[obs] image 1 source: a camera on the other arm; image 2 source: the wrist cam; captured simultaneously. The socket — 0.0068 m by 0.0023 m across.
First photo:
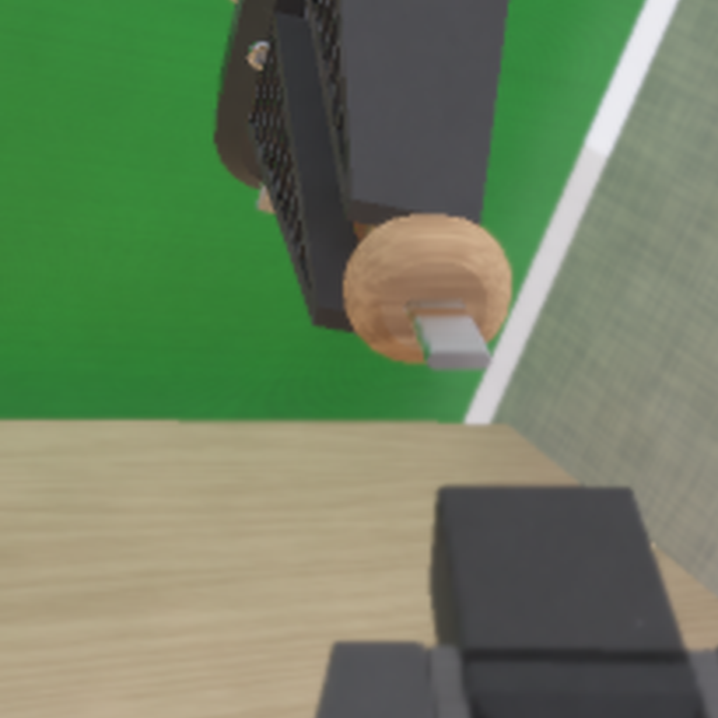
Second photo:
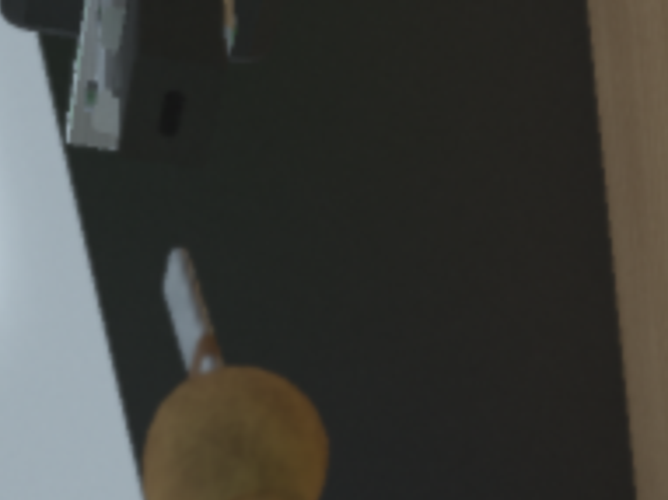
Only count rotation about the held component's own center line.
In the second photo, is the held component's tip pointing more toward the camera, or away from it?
away

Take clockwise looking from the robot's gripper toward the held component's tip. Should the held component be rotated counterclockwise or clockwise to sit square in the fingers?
counterclockwise

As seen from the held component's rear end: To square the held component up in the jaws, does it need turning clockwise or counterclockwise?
counterclockwise

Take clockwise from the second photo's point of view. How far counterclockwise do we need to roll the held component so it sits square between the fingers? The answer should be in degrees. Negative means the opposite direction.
13
